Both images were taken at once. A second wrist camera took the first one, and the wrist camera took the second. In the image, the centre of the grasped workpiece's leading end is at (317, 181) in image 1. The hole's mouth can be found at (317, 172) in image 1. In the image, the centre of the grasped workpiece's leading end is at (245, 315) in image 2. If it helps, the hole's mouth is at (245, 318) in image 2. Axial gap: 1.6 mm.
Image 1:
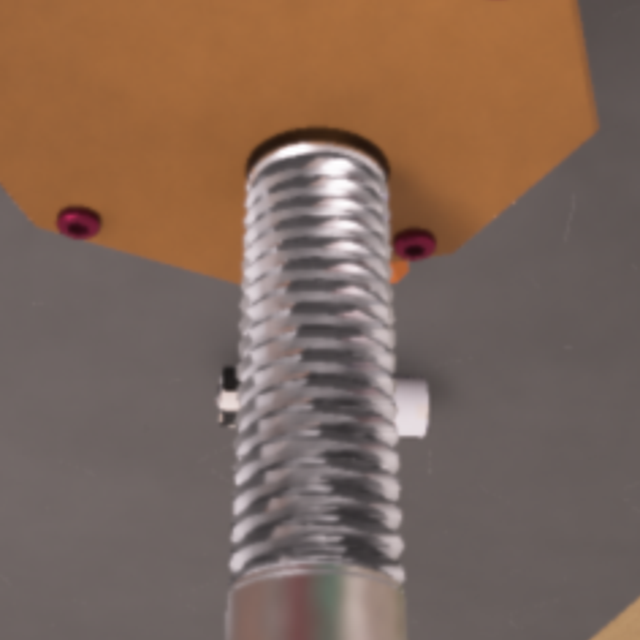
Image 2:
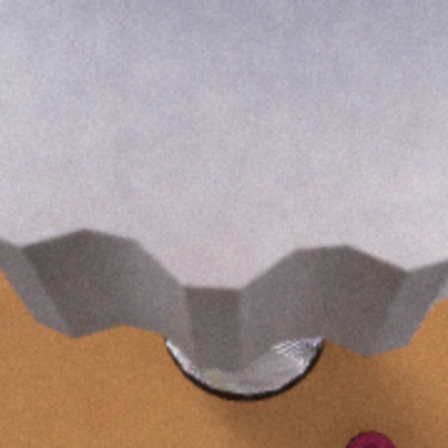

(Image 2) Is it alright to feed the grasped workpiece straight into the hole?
Yes. It's lined up and straight, so slide it straight in.
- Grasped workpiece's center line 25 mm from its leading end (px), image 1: (316, 341)
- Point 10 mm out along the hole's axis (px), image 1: (317, 231)
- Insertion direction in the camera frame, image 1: [0.01, -0.76, 0.65]
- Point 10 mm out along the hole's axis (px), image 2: (245, 300)
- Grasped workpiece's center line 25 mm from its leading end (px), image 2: (245, 262)
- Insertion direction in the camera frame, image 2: [0.00, 0.28, 0.96]
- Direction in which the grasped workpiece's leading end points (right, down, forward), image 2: [-0.01, 0.28, 0.96]
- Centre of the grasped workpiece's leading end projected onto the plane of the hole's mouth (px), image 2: (245, 318)
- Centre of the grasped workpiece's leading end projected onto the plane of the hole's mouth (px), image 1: (317, 172)
